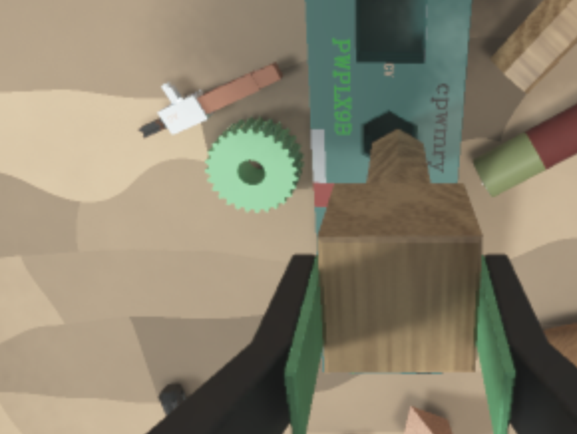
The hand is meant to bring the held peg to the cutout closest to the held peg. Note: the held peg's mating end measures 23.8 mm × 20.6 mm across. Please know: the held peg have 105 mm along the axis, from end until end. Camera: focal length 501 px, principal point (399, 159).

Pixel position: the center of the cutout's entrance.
(389, 139)
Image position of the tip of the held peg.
(398, 157)
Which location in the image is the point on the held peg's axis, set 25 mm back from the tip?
(398, 178)
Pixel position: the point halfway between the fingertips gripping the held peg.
(399, 286)
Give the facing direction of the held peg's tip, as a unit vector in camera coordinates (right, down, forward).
[-0.01, -0.31, 0.95]
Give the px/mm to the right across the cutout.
2.4
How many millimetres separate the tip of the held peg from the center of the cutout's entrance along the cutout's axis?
8 mm
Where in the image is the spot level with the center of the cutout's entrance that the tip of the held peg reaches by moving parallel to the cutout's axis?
(398, 149)
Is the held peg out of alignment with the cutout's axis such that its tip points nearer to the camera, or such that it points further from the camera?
Further
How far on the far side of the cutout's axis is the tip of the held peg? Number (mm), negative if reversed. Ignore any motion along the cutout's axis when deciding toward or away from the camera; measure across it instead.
4
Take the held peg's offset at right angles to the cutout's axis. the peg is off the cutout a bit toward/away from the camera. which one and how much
away, 4 mm
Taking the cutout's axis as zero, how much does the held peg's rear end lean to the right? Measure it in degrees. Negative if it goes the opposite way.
0
